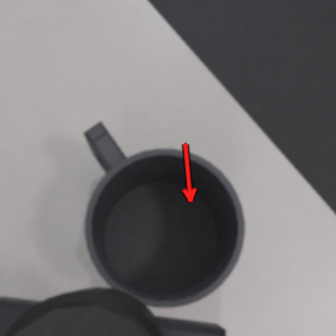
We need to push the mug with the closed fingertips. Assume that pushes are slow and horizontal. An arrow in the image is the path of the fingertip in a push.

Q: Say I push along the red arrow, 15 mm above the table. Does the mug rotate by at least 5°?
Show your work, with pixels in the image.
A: The push goes from [185, 145] to [190, 200].
In the image, it goes mostly down.
The center of mass is at [156, 226].
The push's line passes right of the center of mass.
Pushing down, right of the center of mass, turns it clockwise.
Answer: Yes.
